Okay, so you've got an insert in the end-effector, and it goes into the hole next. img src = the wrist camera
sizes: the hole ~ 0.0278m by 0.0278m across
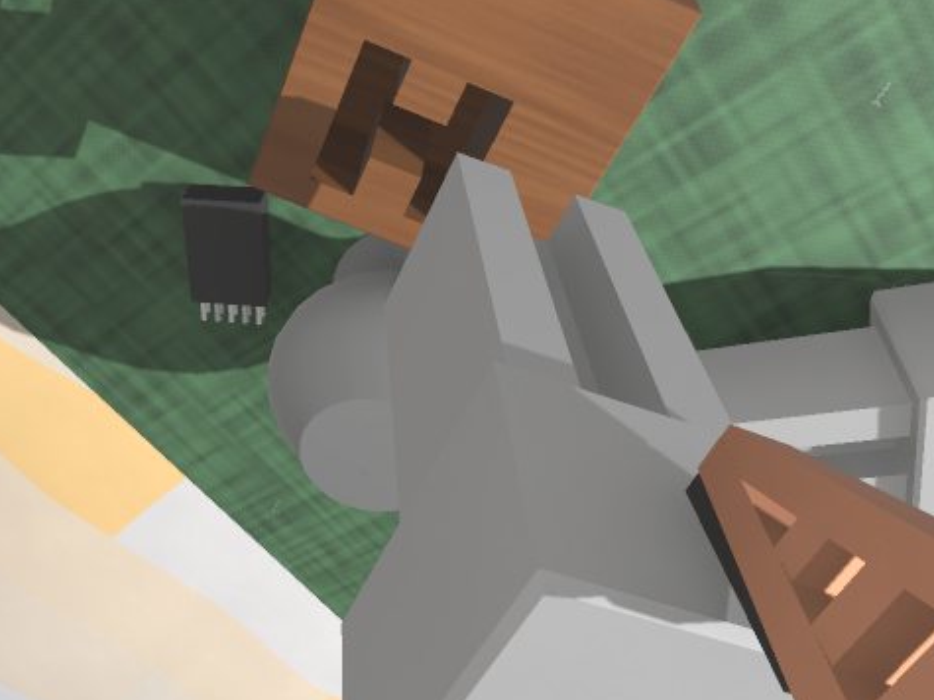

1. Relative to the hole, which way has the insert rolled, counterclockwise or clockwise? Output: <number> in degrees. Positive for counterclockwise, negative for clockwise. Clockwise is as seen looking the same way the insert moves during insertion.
0
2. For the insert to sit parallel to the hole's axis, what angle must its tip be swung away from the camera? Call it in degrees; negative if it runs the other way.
-2
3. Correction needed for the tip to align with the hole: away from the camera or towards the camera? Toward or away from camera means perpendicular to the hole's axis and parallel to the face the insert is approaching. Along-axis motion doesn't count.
towards
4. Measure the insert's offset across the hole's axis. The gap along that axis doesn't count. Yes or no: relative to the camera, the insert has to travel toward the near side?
Yes
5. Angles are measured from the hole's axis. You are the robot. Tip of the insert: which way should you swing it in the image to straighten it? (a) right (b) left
a
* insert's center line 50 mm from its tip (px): (555,469)
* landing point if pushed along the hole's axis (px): (503,170)
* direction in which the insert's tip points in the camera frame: [0.05, -0.61, 0.79]
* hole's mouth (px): (407,141)
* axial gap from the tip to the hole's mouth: 32 mm
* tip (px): (500,260)
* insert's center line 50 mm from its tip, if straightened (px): (493,475)
